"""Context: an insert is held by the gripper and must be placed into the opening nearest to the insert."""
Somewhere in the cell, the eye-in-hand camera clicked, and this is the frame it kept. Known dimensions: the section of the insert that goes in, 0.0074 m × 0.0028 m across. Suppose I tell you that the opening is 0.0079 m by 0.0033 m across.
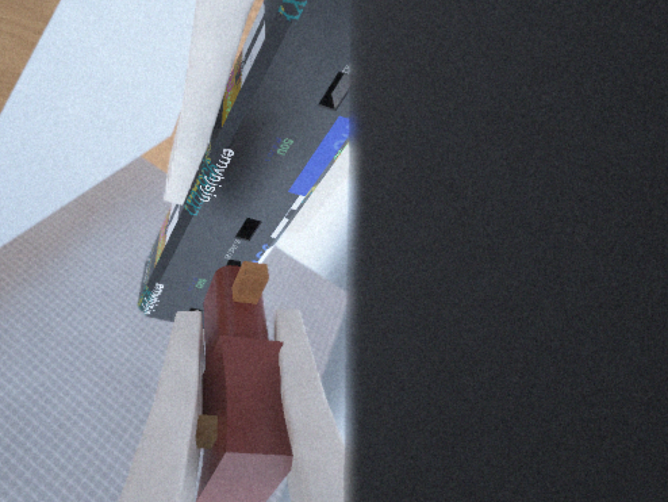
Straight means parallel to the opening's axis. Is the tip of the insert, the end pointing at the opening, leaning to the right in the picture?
No

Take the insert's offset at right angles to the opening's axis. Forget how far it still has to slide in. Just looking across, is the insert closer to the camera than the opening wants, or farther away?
farther away

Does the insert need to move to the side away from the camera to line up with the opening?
No

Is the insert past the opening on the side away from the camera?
Yes

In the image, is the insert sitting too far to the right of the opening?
No

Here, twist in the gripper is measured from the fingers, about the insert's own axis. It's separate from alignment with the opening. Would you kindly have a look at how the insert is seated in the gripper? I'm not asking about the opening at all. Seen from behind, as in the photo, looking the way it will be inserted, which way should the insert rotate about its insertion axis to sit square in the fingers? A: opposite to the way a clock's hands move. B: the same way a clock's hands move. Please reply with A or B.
A

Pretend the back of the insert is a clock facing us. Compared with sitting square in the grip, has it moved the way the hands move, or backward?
It has moved the way the hands move, 17°.

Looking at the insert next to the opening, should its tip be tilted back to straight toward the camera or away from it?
Its tip should be tilted back toward the camera.

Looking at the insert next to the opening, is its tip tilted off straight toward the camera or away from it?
Its tip is tilted off away from the camera.
